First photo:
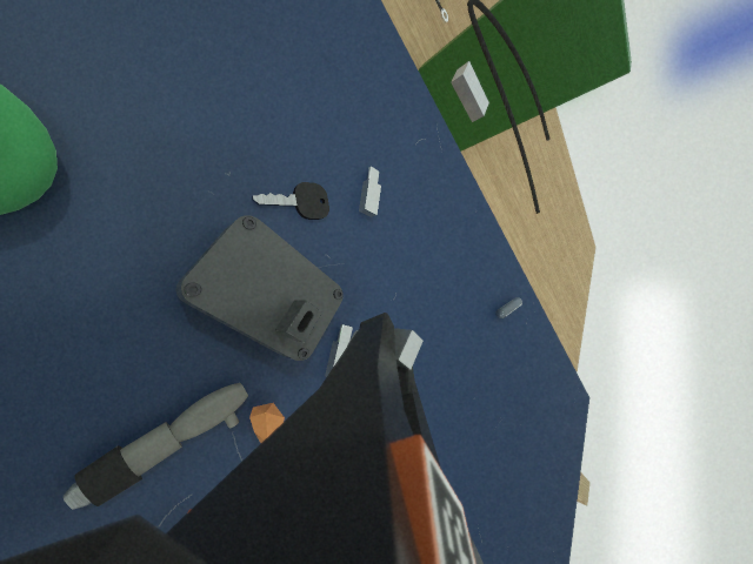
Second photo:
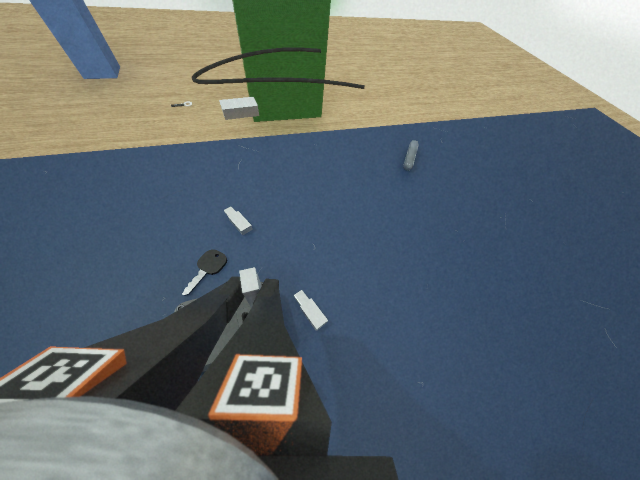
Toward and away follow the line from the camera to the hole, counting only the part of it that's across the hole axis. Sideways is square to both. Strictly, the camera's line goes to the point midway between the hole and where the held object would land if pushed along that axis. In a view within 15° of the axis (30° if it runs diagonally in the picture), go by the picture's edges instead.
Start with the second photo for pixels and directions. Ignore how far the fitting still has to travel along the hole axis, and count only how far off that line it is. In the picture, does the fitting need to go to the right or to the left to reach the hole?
It needs to go to the left.

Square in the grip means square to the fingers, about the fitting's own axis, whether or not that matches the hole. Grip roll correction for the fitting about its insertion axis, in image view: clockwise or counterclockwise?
clockwise
